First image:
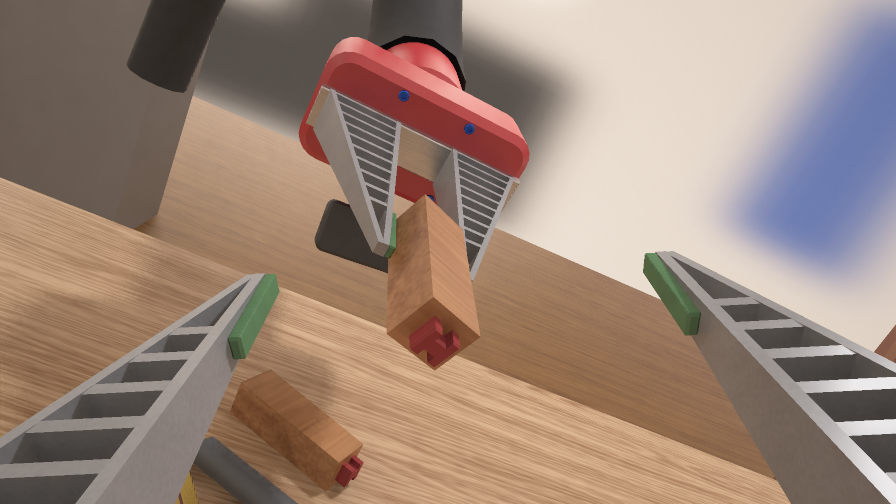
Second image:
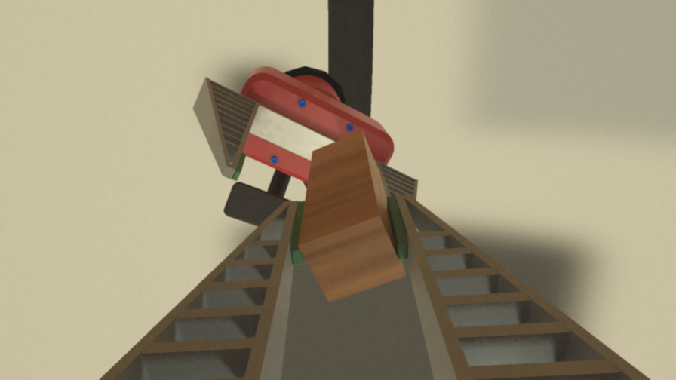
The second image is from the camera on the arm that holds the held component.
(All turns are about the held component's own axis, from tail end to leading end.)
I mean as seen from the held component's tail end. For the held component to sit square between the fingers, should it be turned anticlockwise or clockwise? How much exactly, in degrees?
20° clockwise
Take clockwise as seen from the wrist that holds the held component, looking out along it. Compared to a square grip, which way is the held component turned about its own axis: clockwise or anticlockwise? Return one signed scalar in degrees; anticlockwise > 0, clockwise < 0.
+20
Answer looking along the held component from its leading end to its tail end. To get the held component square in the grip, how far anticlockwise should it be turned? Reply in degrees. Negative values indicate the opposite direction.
+20
